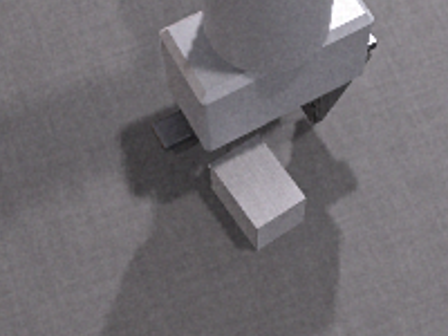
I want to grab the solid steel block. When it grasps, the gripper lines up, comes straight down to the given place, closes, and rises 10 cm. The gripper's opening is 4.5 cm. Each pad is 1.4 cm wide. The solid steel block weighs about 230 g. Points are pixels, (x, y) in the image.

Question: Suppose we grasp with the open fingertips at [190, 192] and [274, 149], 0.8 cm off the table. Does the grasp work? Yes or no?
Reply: Yes
